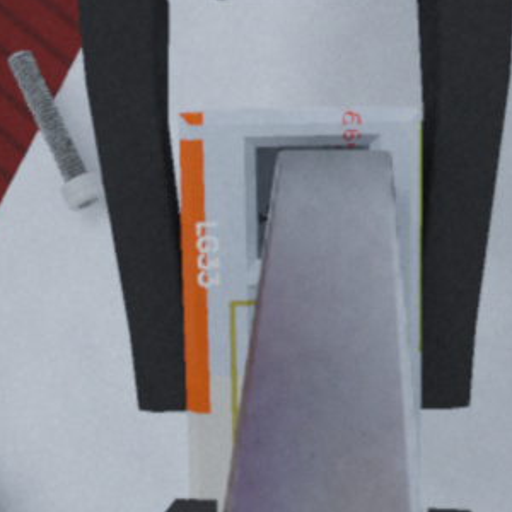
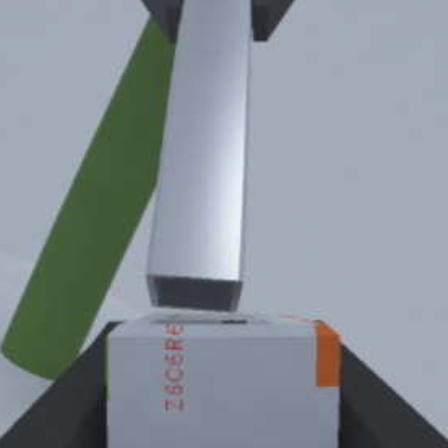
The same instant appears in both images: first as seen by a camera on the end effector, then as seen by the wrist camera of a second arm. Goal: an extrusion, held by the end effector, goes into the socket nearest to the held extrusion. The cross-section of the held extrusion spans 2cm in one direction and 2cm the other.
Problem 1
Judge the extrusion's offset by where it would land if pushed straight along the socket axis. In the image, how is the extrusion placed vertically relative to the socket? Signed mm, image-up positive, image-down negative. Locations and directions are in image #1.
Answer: +1.0 mm

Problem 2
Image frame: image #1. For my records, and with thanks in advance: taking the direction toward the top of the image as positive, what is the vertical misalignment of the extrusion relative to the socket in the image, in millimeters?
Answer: +1.0 mm

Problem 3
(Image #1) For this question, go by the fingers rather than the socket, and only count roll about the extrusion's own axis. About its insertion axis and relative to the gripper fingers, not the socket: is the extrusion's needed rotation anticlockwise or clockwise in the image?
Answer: clockwise

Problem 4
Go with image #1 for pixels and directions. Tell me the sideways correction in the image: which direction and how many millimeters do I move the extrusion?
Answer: Left, 3.6 mm

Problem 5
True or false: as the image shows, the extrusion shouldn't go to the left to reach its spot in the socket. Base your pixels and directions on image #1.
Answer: False

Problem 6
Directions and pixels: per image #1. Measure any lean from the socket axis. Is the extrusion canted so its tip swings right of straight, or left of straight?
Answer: Right

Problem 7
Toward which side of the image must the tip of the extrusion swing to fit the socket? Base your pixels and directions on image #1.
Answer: Left

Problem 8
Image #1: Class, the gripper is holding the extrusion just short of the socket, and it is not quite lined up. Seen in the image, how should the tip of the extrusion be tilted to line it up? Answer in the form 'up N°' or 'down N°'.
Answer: down 21°

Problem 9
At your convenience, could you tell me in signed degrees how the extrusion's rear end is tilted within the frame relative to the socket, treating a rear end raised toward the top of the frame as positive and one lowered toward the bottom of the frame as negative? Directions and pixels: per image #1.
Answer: -21°
